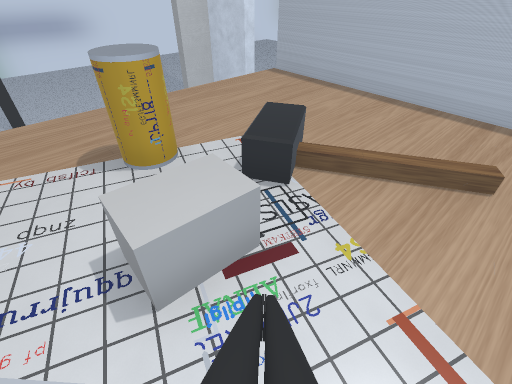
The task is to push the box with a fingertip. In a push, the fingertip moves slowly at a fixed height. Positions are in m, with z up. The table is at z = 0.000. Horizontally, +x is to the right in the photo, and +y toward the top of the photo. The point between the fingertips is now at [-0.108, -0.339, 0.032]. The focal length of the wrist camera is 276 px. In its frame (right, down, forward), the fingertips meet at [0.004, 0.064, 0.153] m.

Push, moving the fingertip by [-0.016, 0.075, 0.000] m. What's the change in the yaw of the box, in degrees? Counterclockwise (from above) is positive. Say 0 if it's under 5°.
17

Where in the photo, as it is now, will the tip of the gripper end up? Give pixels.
[241, 215]

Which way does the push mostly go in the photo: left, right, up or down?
up

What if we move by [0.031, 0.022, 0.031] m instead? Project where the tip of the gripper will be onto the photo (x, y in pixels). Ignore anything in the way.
[319, 238]

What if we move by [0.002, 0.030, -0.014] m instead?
[265, 276]

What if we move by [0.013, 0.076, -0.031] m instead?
[276, 242]

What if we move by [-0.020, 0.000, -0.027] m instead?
[230, 331]

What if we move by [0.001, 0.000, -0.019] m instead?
[264, 324]
